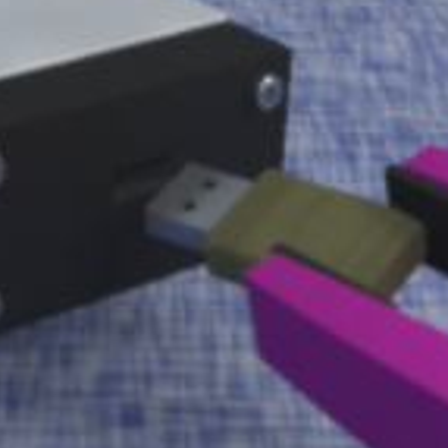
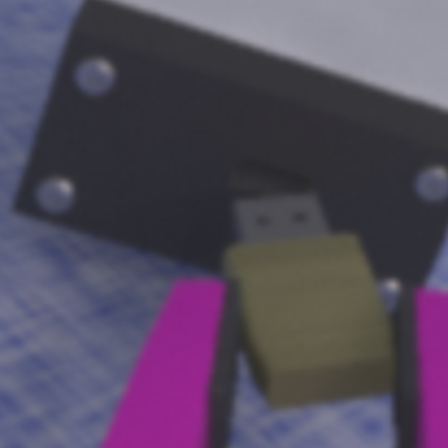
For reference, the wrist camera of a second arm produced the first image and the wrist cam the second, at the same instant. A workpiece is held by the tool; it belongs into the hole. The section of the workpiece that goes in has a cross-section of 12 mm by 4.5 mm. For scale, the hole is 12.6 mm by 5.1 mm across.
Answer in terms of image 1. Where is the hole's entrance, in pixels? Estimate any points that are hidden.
(148, 177)

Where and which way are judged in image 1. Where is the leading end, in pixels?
(167, 197)

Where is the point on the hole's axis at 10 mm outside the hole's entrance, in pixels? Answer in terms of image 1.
(194, 201)

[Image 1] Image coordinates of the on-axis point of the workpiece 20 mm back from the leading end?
(286, 236)

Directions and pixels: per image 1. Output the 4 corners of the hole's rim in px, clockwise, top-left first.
(115, 171), (182, 150), (180, 183), (113, 204)

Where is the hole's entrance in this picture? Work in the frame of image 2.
(274, 184)

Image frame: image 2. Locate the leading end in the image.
(273, 209)

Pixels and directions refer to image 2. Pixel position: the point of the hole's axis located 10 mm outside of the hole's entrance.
(270, 220)

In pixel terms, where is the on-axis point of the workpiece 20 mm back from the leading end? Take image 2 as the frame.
(302, 294)

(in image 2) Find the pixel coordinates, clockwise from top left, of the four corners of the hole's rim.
(238, 157), (320, 183), (309, 211), (227, 186)

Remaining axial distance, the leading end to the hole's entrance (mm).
3.5 mm

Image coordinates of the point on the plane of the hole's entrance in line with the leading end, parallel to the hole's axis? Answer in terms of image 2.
(275, 197)

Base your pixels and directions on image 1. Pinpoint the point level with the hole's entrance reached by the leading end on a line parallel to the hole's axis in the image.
(151, 188)

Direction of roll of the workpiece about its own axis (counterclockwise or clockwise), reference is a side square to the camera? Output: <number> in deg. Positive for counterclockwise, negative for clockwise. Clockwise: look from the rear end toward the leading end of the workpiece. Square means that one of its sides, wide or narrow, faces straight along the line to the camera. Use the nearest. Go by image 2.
-17

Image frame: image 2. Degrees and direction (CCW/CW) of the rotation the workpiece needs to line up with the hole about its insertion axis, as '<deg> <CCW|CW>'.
17 CW

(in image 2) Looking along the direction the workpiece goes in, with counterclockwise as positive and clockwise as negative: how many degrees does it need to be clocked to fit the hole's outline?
-17°

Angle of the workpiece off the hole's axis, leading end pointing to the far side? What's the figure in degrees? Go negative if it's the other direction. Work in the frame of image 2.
-3

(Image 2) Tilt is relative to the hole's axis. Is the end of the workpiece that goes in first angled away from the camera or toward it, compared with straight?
toward

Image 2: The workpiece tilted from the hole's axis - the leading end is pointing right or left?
Left

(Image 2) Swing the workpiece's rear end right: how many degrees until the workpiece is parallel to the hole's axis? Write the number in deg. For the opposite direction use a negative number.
-15

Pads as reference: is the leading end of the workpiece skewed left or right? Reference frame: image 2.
Left

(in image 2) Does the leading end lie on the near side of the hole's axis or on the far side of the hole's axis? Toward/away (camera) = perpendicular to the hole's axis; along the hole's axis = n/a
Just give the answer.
Far side

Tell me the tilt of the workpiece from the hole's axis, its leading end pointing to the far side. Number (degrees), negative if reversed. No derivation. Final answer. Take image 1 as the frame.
-12

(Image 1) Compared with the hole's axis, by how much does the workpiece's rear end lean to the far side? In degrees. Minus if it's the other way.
12
